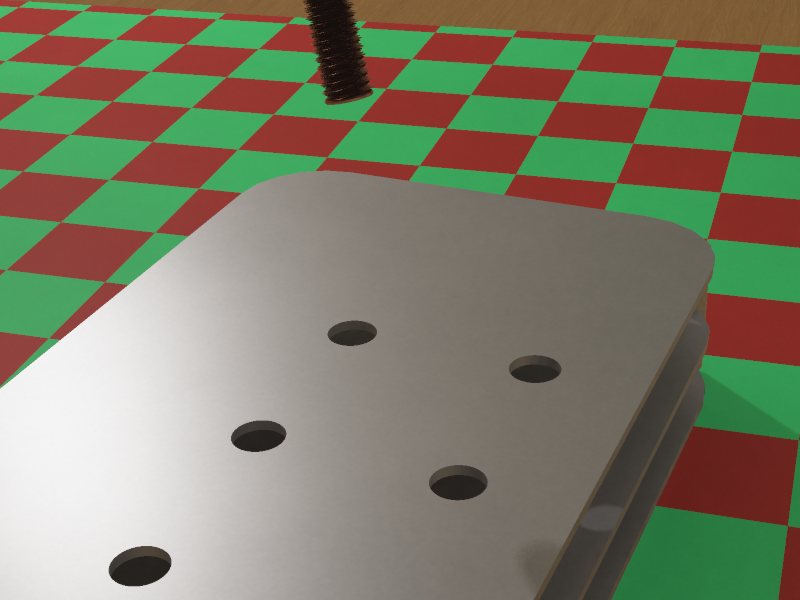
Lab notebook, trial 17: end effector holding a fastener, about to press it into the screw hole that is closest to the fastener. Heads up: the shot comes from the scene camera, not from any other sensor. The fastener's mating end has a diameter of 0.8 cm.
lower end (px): [349, 98]
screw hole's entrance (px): [352, 333]
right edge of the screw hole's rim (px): [377, 331]
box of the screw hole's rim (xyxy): [327, 320, 377, 345]
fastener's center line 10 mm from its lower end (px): [334, 34]
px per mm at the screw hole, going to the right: 5.9
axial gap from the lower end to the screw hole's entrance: 42.1 mm
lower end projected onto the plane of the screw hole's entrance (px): [364, 334]

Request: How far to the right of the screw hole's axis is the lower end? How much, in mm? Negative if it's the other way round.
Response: 1.9

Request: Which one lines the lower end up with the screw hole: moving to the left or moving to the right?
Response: left

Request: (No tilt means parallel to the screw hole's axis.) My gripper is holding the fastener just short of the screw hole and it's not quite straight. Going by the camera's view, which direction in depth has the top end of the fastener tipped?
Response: Away from the camera

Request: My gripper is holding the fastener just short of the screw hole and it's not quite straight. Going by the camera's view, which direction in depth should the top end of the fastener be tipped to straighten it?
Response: Toward the camera

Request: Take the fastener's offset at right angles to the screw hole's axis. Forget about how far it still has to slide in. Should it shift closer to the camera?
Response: No

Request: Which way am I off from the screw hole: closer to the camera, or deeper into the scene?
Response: Closer to the camera.
